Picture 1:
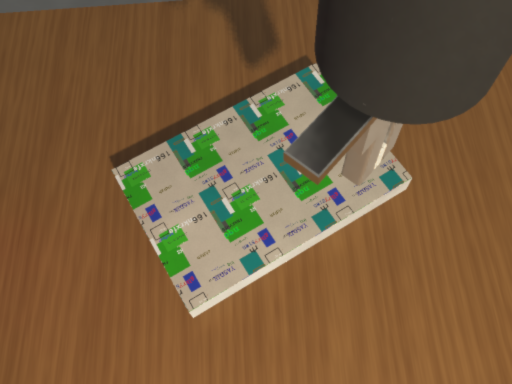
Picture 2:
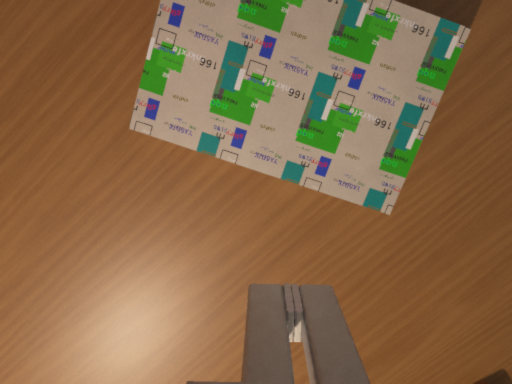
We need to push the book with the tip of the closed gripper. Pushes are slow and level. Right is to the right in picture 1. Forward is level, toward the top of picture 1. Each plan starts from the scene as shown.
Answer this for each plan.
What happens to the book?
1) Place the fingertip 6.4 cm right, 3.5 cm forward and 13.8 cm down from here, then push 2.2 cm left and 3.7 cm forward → It slides, and turns counterclockwise by about 10° (seen from above).
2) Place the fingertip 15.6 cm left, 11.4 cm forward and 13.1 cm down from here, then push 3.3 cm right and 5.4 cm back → It slides, and turns counterclockwise by about 15° (seen from above).
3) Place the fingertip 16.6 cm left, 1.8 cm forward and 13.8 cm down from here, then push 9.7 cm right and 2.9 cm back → It slides, and turns counterclockwise by about 30° (seen from above).
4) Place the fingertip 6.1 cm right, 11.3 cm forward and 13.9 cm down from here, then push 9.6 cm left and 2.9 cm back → It slides, and turns counterclockwise by about 10° (seen from above).
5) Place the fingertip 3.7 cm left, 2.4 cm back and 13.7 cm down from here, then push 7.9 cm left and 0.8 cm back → It slides, and turns clockwise by about 10° (seen from above).
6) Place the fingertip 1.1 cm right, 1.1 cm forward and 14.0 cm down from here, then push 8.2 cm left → It slides, and turns clockwise by about 15° (seen from above).
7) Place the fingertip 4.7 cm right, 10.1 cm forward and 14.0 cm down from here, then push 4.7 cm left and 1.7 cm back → It slides along with almost no turn.
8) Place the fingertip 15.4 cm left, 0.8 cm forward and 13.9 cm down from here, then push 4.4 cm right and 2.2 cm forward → It slides along with almost no turn.
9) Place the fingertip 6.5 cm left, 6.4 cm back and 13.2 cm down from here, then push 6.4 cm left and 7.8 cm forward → It slides, and turns clockwise by about 30° (seen from above).
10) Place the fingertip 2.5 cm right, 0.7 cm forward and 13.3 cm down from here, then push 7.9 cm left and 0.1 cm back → It slides, and turns clockwise by about 15° (seen from above).
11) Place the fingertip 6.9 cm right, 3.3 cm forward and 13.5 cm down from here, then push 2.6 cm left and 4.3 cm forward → It slides, and turns counterclockwise by about 10° (seen from above).
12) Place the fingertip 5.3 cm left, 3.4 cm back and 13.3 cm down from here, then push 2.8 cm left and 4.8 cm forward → It slides, and turns clockwise by about 15° (seen from above).
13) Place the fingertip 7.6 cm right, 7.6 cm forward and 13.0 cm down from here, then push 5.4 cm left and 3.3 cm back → It slides, and turns clockwise by about 15° (seen from above).
